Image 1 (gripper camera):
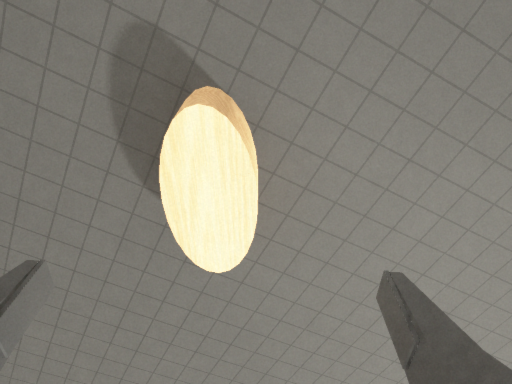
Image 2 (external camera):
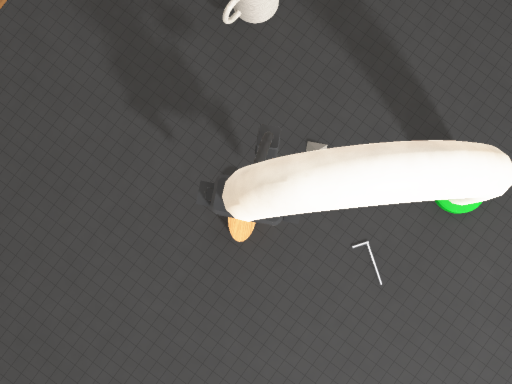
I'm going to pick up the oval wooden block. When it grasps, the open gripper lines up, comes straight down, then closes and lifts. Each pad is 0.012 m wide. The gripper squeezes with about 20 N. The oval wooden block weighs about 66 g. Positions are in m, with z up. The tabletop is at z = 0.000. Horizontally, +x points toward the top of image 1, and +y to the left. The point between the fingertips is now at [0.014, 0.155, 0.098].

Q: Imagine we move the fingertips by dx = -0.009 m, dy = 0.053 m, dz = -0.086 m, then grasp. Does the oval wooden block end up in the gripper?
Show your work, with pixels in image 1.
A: Open fingertips: [39, 171] and [231, 178]
Their height above the table: 0.011 m
Way in: a finger hits the oval wooden block at [231, 207].
Answer: No

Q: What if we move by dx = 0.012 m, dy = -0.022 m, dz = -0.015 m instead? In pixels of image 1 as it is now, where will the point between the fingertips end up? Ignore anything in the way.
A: [285, 220]

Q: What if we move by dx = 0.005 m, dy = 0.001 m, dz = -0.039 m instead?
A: [222, 200]

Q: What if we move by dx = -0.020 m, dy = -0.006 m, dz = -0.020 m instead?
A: [238, 280]
